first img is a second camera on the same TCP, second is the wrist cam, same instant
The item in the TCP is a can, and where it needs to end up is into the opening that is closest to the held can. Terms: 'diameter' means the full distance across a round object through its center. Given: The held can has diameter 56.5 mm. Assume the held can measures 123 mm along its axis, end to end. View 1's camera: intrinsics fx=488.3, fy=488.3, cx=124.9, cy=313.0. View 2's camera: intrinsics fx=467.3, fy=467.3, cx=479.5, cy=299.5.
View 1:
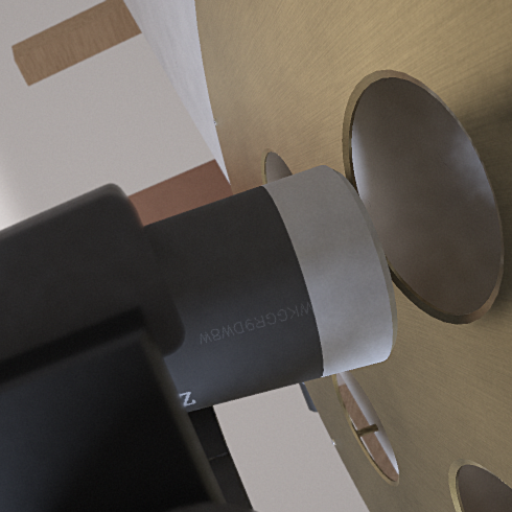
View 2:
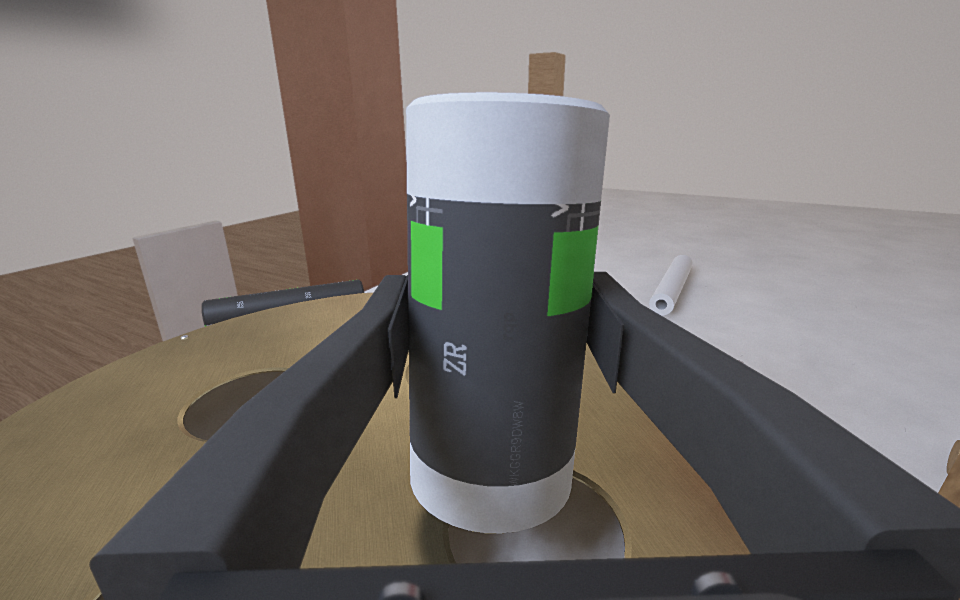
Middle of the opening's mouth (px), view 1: (406, 203)
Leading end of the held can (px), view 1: (354, 261)
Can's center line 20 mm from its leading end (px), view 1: (282, 283)
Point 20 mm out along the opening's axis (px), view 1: (326, 235)
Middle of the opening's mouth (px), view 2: (535, 525)
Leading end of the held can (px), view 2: (490, 477)
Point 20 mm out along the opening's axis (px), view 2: (537, 479)
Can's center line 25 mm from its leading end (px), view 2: (493, 415)
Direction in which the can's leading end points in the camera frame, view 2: [-0.03, 0.96, 0.28]
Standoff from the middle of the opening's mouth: 11.0 mm
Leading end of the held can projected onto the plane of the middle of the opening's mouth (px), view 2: (490, 501)
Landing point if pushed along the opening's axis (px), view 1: (393, 246)
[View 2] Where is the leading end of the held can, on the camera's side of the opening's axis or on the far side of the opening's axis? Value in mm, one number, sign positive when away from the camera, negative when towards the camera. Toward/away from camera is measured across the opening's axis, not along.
9.4
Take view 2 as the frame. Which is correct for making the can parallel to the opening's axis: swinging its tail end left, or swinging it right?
Left
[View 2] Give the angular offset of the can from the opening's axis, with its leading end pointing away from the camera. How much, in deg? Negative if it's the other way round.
-6
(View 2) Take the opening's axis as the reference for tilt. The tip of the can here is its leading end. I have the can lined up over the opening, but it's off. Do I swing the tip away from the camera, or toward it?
Away from the camera.
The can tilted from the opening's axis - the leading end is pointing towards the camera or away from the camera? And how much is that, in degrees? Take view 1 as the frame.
4° towards
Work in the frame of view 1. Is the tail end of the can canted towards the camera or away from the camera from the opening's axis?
Away
